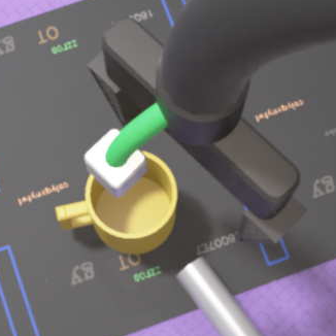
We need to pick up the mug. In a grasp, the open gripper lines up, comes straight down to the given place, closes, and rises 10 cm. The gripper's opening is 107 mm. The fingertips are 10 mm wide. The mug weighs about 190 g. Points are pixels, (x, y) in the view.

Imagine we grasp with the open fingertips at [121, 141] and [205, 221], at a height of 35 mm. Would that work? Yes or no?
No
